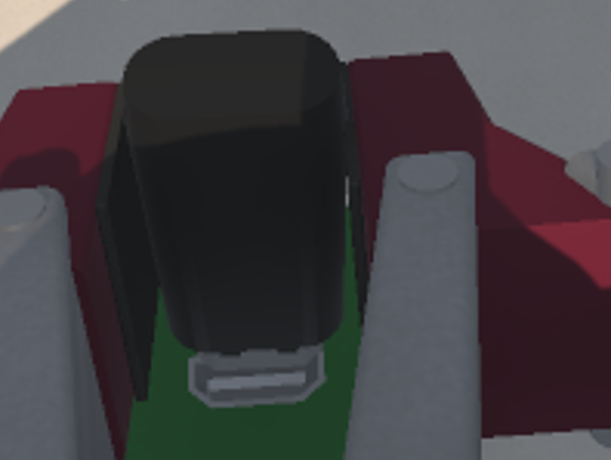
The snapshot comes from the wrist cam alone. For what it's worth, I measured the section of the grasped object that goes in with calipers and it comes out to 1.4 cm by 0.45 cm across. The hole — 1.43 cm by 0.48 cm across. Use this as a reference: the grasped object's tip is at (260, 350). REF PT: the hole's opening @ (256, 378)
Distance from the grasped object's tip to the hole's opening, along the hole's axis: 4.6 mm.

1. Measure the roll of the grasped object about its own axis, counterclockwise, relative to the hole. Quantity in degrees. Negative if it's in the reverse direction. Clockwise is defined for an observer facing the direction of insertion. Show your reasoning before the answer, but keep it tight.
Across its leading end, its midline runs from (198, 354) to (321, 346)
Matched to the hole, that would run from (198, 353) to (322, 347)
So it's rolled about 0°
=> 0
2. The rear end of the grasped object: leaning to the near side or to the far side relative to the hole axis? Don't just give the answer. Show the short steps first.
If it were straight, the grasped object would be seen about 24° from end-on
It's seen about 26° from end-on
Its rear end leans 26 - 24 = 2° to the far side, so its leading end points to the near side
=> Far side
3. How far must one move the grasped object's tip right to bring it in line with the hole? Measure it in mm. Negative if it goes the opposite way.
-1.2
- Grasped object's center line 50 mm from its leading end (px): (232, 77)
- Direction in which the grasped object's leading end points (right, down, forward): [0.03, 0.66, 0.75]
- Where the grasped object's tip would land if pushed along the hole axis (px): (263, 366)
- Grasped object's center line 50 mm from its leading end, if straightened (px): (199, 99)
